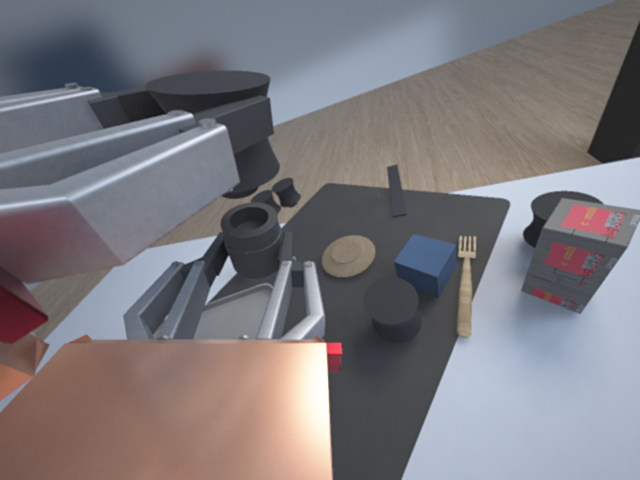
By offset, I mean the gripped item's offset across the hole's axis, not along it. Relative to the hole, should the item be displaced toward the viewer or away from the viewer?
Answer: Away from the viewer

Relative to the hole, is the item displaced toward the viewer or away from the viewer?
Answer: Toward the viewer

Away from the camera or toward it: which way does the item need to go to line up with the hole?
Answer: away

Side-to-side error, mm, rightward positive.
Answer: -1.9 mm
